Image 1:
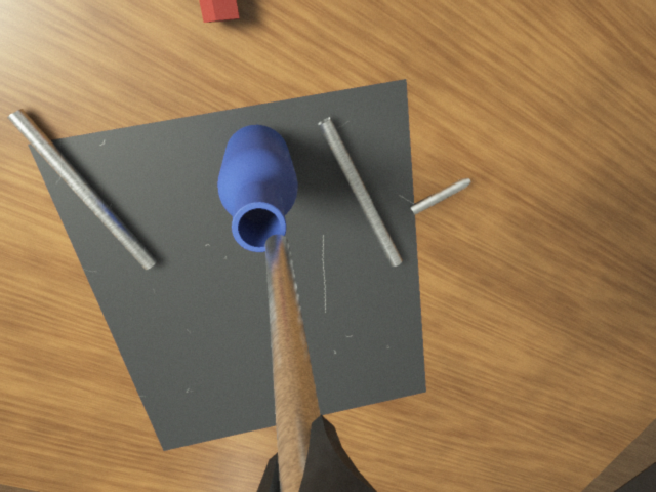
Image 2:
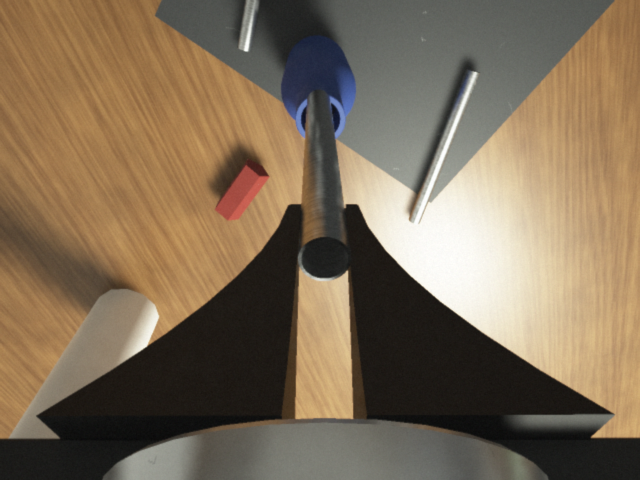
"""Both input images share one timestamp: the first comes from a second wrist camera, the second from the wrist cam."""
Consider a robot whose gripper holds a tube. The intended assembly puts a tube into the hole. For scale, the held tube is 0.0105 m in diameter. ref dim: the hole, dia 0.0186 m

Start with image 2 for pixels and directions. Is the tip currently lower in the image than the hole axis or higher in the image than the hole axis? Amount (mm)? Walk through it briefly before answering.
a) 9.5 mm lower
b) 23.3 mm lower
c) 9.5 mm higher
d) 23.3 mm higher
Tip at (318, 101), hole at (320, 119)
Gap along the axis ≈ 5.4 mm
Pushed straight in, it lands at (318, 98)
Its miss has a component of 20.9 px up in the image
Scale that way ≈ 2.19 px/mm
Offset = 20.9 / 2.19 = 9.5 mm
Final answer: c

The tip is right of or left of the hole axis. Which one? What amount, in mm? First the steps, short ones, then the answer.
Tip at (318, 101), hole at (320, 119)
Gap along the axis ≈ 5.4 mm
Pushed straight in, it lands at (318, 98)
Its miss has a component of 2.0 px left
Scale that way ≈ 2.16 px/mm
Offset = 2.0 / 2.16 = 0.9 mm
Final answer: Left, 0.9 mm

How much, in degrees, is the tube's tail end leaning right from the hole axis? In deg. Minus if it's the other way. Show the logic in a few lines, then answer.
Tip at (318, 101)
50 mm back along its center line: (320, 137)
If it were straight, that would be at (321, 137)
The difference has a component of 1.0 px left
At about 2.88 px/mm, that's 1.0 / 2.88 = 0.3 mm
Its tail end leans asin(0.3 / 50) = 0° that way
Final answer: 0

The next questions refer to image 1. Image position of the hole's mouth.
(259, 228)

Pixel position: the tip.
(277, 245)

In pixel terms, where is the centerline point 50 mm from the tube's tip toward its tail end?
(284, 306)

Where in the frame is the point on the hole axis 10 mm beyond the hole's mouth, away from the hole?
(259, 237)

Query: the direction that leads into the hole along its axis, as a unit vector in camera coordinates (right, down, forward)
[-0.15, -0.42, 0.90]

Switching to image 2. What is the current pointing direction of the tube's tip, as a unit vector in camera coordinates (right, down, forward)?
[-0.01, -0.52, 0.86]

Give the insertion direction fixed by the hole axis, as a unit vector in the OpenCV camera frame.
[-0.02, -0.52, 0.86]

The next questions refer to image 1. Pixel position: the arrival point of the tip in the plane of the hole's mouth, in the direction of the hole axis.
(276, 240)
